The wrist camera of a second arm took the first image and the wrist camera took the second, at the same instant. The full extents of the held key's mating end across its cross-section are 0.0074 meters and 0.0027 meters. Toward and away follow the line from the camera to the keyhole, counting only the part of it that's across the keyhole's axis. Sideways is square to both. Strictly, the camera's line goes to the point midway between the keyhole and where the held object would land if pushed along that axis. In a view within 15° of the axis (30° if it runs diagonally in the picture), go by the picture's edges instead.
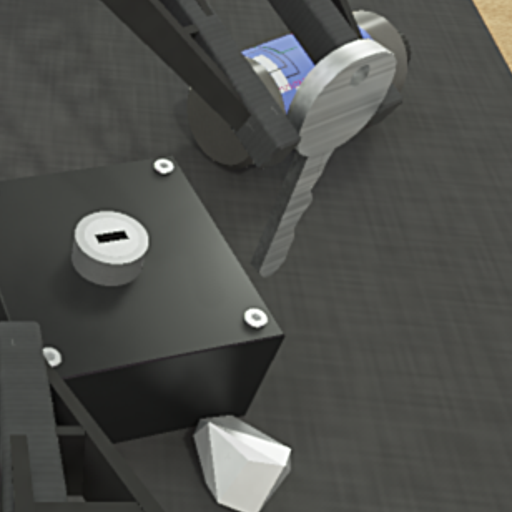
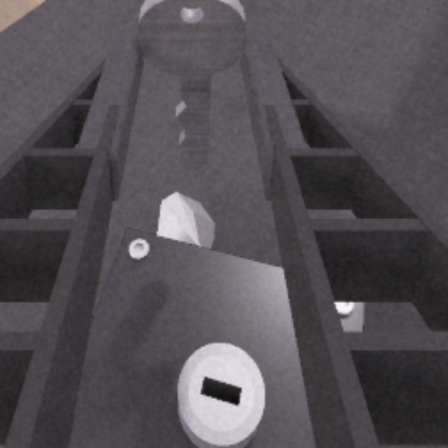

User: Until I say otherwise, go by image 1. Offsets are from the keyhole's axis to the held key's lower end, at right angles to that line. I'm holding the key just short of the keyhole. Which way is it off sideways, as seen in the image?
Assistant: Right.
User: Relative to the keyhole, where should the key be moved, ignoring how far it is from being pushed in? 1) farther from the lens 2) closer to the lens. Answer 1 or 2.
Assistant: 1
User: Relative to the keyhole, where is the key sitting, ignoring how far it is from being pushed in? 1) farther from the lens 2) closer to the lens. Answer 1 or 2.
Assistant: 2
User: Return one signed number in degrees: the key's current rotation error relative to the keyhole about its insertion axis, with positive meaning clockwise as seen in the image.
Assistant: -15
